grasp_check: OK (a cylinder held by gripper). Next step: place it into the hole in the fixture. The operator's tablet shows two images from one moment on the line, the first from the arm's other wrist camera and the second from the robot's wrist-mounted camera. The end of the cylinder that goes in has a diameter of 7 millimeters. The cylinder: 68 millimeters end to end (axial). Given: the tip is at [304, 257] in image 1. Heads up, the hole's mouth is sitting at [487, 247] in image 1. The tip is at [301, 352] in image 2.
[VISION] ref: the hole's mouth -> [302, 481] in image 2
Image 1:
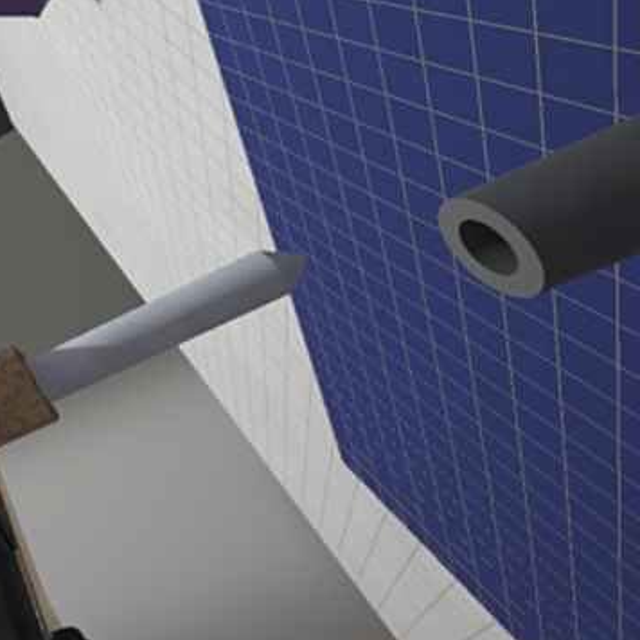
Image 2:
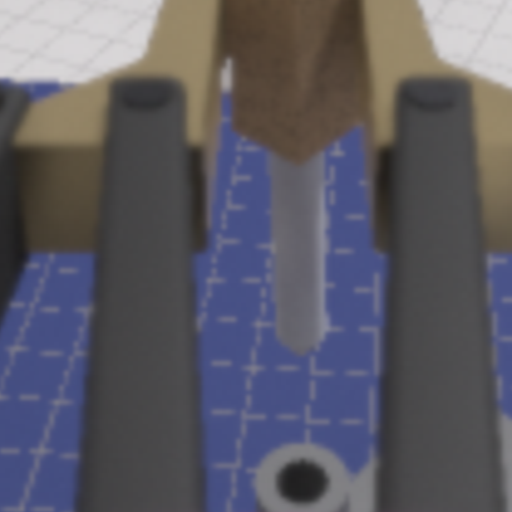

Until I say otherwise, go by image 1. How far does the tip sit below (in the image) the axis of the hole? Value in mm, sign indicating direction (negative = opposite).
-7.6
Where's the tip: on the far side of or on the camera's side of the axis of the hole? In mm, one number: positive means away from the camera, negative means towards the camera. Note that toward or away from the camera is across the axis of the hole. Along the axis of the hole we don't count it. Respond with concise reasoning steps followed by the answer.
Image 1: tip at [304, 257], hole at [487, 247]
Image 2: tip at [301, 352], hole at [302, 481]
Let g be the gap along the axis, d the offset away from image 1's camera, and s the offset downward in image 1
s ≈ -7.6 mm
In image 1 it looks 14.7 mm out along the axis: 0.9 g + 0.43 d + 0.02 s = 14.7
In image 2 it looks -0.2 mm across the axis (right is positive): -0.66 d - 0.75 s = -0.2
Solving: g = 12.2 mm, d = 8.9 mm
=> 8.9
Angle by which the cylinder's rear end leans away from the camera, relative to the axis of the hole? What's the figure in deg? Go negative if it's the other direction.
1
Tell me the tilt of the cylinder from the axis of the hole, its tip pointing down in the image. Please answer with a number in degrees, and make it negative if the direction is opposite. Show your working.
Tip at [304, 257]
30 mm back along its center line: [89, 358]
If it were straight, that would be at [87, 355]
The difference has a component of 3.2 px down in the image
At about 7.1 px/mm, that's 3.2 / 7.1 = 0.5 mm
Its rear end leans asin(0.5 / 30) = 1° that way, so its tip points up in the image
=> -1
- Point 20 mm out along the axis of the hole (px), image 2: [302, 377]
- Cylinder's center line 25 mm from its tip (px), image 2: [298, 213]
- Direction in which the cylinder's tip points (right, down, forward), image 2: [0.02, 0.88, 0.48]
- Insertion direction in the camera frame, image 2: [0.00, 0.88, 0.48]
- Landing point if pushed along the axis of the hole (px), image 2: [301, 413]
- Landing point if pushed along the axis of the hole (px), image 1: [405, 211]
